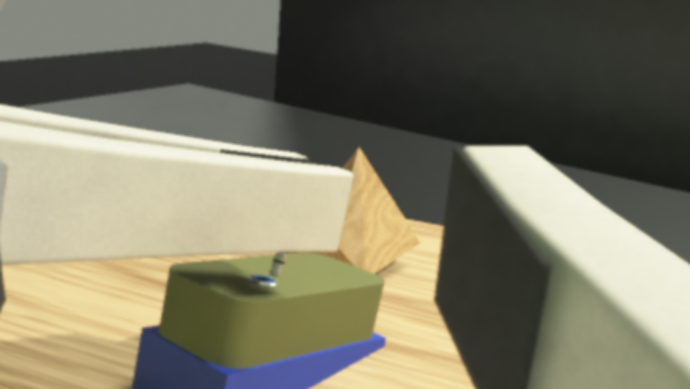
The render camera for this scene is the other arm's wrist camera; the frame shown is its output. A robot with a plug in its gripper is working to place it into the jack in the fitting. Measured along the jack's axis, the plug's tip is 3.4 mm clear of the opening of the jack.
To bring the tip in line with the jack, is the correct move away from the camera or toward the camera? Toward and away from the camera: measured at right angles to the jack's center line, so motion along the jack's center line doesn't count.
away

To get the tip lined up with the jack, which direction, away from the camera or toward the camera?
away

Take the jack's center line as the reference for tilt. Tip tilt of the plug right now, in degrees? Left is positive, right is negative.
+7.1°

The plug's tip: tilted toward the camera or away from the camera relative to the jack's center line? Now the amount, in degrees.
Can't tell exactly from this view: probably between 29.0° toward and 6.0° away. A closer look or another angle would help.
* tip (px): (273, 276)
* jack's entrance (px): (263, 278)
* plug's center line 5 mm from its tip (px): (279, 260)
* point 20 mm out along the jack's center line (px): (275, 216)
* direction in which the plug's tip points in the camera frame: [-0.32, 0.95, 0.01]
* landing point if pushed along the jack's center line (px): (271, 287)
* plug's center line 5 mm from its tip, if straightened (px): (277, 260)
